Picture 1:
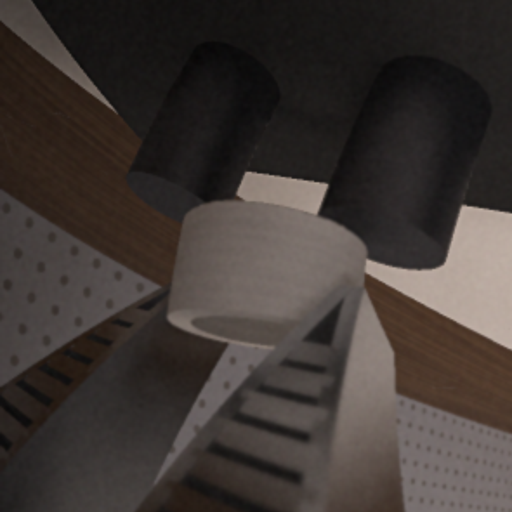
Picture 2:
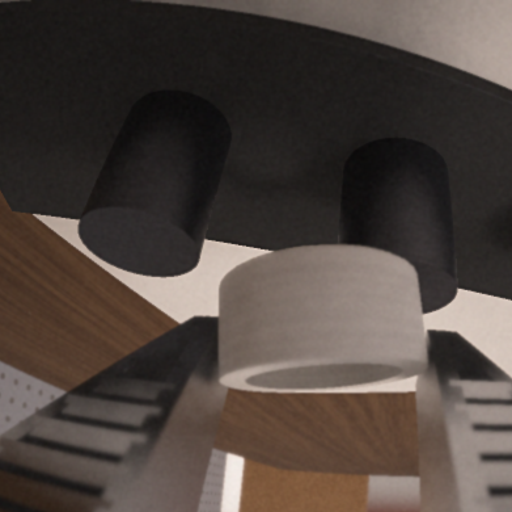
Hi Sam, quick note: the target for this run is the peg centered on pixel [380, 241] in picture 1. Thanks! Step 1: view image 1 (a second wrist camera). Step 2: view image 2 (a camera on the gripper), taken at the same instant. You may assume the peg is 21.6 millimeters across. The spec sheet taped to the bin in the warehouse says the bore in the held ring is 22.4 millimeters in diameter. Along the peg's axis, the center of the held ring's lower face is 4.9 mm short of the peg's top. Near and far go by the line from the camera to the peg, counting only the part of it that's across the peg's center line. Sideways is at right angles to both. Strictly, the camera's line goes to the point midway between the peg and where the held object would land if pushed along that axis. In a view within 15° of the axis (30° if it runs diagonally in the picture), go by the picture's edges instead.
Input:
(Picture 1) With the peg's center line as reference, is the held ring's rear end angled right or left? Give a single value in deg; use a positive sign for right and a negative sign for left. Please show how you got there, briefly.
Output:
Leading end at (274, 239)
10 mm back along its center line: (265, 307)
If it were straight, that would be at (253, 305)
The difference has a component of 12.3 px right
At about 6.55 px/mm, that's 12.3 / 6.55 = 1.9 mm
Its rear end leans asin(1.9 / 10) = 11° that way, so its leading end points left
So: 11
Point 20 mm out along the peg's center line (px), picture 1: (345, 371)
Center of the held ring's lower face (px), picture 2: (318, 287)
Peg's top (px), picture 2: (395, 291)
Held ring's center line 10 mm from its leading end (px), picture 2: (322, 352)
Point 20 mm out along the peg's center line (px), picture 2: (393, 405)
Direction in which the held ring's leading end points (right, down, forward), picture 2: [-0.07, -0.96, 0.27]
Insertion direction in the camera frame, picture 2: [0.07, -0.92, 0.39]
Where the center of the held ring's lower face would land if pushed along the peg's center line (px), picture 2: (321, 258)
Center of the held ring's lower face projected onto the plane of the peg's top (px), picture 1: (286, 209)
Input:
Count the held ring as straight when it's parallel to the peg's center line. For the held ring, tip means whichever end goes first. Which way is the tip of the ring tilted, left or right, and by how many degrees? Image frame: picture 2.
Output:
Left, 8 degrees
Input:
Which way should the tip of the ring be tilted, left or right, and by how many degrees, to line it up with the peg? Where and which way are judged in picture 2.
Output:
Right, 8 degrees
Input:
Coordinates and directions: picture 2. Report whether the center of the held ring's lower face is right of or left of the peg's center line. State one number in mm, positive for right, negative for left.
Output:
-12.5
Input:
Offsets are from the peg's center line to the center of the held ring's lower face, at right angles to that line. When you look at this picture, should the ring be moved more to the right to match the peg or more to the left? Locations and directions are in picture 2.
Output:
right
